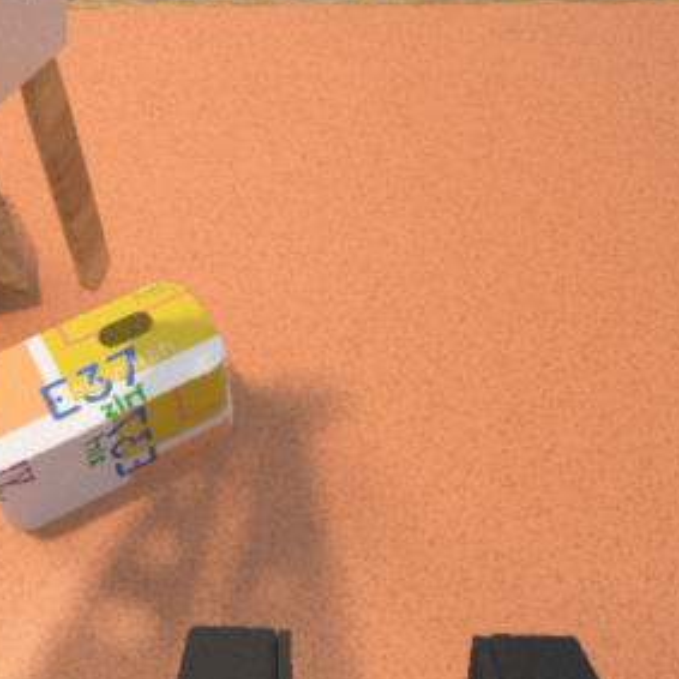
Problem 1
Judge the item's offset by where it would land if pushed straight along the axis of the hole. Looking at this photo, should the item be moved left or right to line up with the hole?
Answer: It should be moved right.

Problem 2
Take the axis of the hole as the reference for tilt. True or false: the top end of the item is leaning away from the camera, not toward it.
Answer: True

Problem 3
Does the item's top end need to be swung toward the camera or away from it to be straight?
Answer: The top end needs to be swung toward the camera.

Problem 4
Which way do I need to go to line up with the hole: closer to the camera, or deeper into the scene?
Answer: Deeper into the scene.

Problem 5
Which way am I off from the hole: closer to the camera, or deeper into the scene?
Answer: Closer to the camera.

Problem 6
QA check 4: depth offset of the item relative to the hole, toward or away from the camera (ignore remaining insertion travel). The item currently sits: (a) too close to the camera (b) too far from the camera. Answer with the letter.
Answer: a

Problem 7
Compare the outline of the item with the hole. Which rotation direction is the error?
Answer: Counterclockwise
